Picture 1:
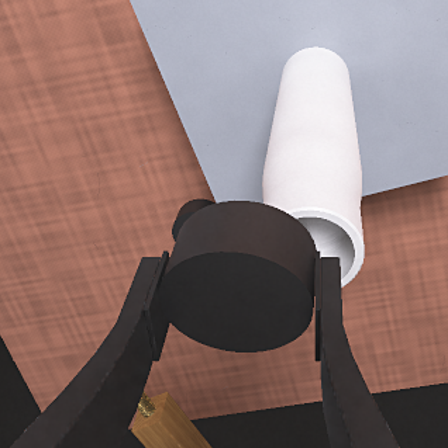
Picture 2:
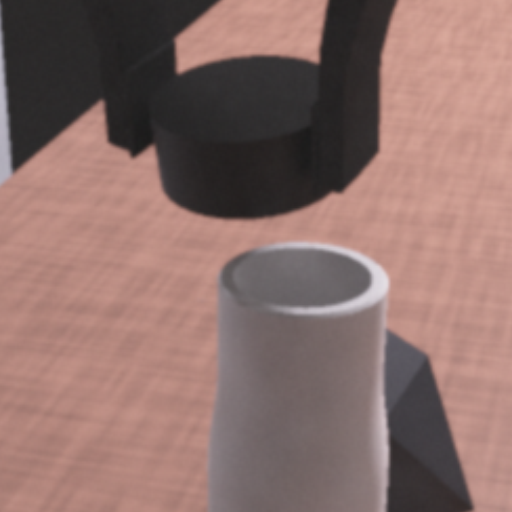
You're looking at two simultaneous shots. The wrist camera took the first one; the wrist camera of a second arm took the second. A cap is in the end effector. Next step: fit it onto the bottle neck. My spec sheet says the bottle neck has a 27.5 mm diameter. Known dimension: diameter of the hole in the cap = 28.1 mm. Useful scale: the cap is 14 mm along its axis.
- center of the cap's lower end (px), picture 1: (247, 251)
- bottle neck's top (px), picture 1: (310, 254)
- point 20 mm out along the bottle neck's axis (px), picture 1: (308, 316)
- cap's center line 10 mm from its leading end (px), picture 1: (239, 289)
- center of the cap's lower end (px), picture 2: (255, 172)
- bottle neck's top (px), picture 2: (303, 276)
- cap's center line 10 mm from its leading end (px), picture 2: (248, 117)
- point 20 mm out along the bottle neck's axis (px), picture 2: (306, 158)
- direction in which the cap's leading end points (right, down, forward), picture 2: [0.07, 0.82, 0.56]
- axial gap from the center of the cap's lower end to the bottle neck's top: 12 mm
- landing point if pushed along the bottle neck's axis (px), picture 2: (254, 236)
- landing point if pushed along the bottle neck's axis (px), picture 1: (253, 219)
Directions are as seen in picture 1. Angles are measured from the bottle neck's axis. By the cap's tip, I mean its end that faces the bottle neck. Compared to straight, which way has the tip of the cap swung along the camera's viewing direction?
Toward the camera
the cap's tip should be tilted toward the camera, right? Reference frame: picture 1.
no
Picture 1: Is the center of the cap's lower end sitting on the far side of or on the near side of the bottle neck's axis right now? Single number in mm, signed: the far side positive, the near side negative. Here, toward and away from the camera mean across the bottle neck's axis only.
-9
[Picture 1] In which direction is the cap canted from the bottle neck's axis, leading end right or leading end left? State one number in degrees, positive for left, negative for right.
-1
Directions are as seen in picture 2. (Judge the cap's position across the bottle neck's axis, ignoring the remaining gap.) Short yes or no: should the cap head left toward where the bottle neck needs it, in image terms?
No
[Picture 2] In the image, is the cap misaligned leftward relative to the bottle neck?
Yes
